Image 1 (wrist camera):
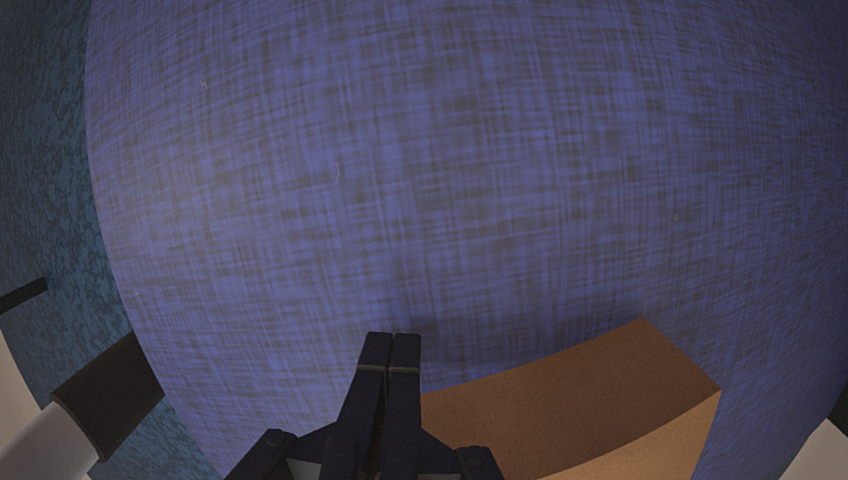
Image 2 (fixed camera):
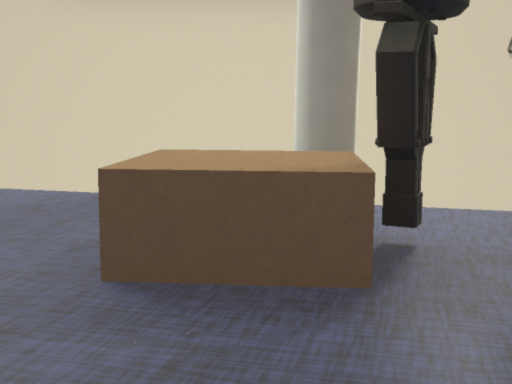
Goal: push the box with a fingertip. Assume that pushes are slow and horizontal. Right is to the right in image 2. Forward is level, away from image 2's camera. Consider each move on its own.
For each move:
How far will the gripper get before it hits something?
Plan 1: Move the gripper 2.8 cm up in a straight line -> All the way
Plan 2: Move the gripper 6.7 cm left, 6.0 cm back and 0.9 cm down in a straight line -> About 1.6 cm
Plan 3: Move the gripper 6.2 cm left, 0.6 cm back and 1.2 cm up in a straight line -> About 1.3 cm
